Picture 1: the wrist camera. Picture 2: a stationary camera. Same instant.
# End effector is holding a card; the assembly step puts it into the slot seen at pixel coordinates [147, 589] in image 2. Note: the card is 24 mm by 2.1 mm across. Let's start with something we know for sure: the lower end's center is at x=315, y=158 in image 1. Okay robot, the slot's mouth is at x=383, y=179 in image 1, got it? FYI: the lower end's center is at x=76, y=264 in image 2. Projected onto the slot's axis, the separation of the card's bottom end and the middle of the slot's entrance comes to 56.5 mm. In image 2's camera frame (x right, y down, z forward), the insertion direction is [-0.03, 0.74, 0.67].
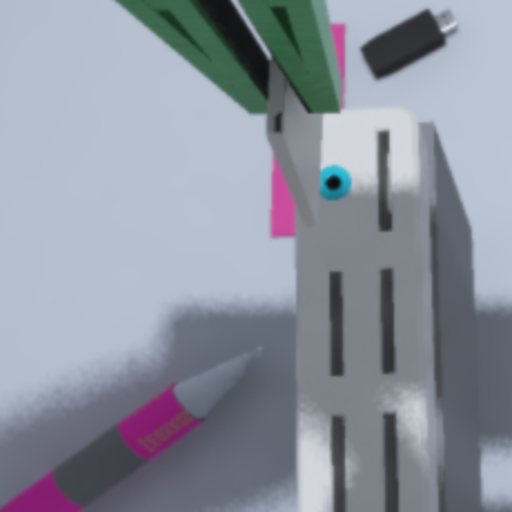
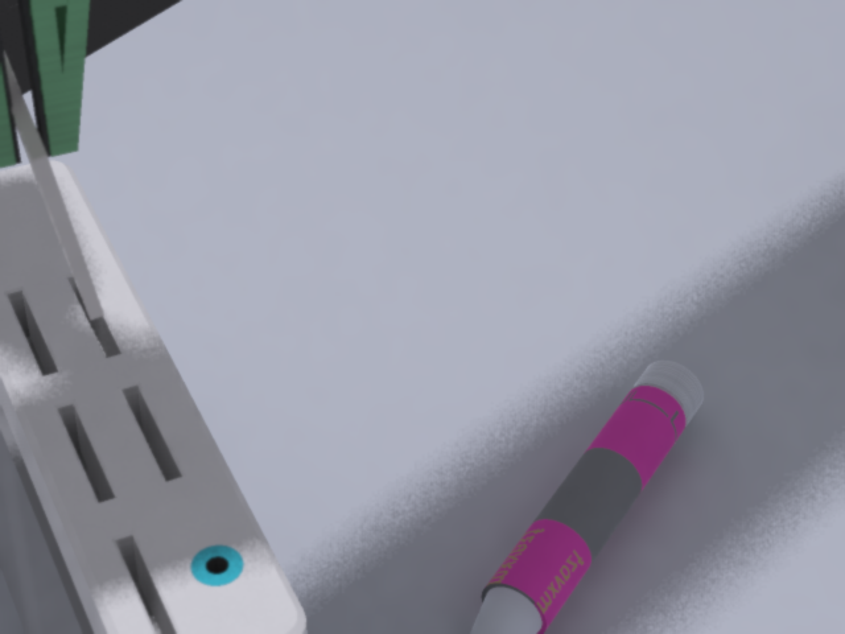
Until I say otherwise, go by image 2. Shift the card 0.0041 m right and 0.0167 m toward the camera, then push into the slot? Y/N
No. Swing the card's upper end 8° right and 5° away from the camera, pivoting on its lower end. Roll it 3° counterclockwise, as seen from its upper end. Then make that move, and guide it straight in.

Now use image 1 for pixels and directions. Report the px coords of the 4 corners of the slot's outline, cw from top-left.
x=376, y=130, x=388, y=129, x=391, y=230, x=378, y=230

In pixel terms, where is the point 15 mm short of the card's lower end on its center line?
x=300, y=112

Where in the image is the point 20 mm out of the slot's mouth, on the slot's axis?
x=363, y=146

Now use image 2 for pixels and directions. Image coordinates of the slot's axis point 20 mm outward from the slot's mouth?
x=136, y=507

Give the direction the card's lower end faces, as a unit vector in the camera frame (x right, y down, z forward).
[0.09, 0.65, 0.75]

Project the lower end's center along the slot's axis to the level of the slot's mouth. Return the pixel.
x=112, y=517

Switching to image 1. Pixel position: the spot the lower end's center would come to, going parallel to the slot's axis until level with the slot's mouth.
x=387, y=249

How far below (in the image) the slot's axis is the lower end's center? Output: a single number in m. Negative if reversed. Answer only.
0.0171

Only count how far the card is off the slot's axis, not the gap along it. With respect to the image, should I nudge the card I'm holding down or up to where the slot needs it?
up
